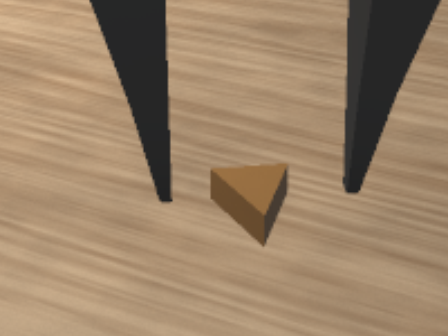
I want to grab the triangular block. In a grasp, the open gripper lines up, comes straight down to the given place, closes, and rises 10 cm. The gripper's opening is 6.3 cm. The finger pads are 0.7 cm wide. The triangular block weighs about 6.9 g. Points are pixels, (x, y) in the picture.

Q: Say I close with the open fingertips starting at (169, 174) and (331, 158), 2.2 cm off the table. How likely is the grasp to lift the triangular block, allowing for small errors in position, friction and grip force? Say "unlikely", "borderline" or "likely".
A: unlikely
